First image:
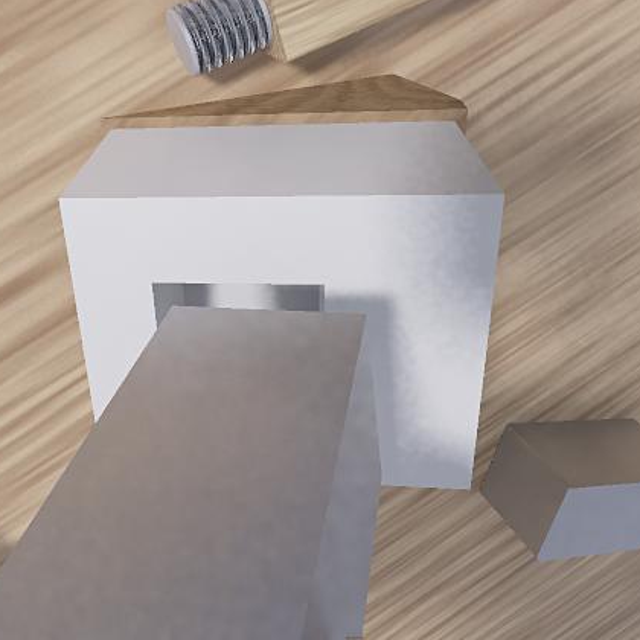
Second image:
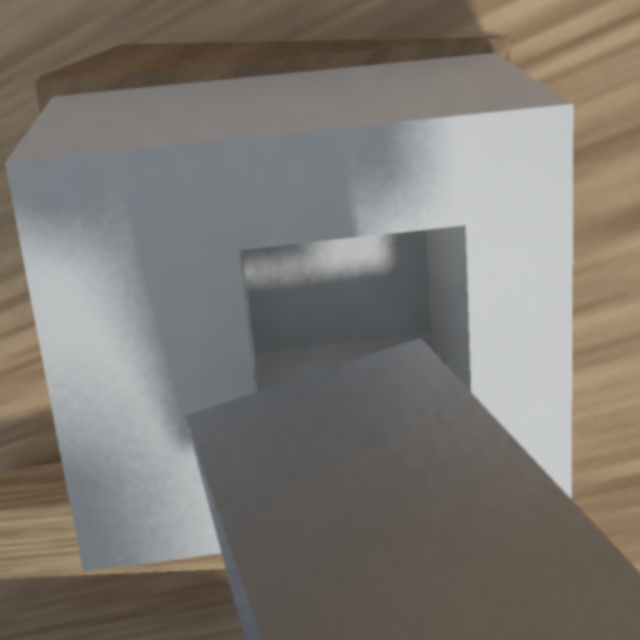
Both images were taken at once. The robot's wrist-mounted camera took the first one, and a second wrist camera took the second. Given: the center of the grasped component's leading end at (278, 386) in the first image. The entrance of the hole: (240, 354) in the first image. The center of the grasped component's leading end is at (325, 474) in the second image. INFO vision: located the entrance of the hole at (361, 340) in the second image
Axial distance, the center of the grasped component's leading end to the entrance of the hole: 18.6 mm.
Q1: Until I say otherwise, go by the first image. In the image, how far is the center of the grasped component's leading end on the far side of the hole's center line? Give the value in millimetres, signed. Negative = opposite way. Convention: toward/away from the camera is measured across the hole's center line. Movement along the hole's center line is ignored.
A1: -8.9
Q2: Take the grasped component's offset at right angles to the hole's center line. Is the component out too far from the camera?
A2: No
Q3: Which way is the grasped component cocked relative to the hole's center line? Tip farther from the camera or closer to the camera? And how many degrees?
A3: 1° closer
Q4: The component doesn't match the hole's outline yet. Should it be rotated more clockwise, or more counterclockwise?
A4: It should be rotated more clockwise.
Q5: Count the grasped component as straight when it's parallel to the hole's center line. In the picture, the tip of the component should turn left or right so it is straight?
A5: left
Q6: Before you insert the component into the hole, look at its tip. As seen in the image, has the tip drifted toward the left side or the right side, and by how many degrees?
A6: The right side, 12 degrees
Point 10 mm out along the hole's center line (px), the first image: (236, 390)
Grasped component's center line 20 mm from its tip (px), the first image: (244, 484)
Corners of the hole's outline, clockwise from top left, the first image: (151, 282), (324, 284), (324, 422), (166, 416)
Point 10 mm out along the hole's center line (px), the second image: (371, 375)
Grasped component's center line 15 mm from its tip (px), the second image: (367, 549)
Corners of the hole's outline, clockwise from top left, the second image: (239, 250), (465, 225), (472, 422), (261, 448)
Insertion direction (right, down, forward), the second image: [-0.10, -0.30, 0.95]
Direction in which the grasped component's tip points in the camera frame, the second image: [-0.30, -0.27, 0.91]
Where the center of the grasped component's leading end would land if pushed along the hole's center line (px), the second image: (311, 397)
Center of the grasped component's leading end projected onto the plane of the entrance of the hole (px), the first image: (280, 318)
